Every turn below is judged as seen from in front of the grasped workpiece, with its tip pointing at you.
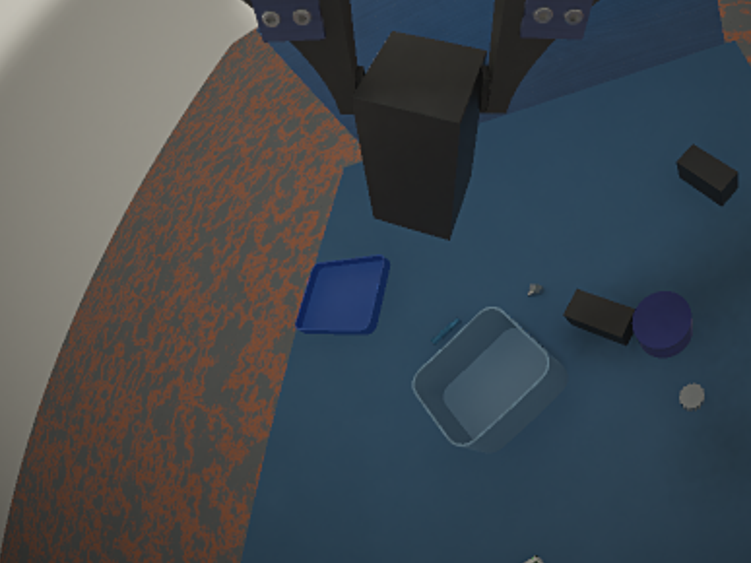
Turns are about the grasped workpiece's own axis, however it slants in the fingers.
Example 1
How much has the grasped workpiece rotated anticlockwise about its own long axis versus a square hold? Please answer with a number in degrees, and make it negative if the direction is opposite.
19
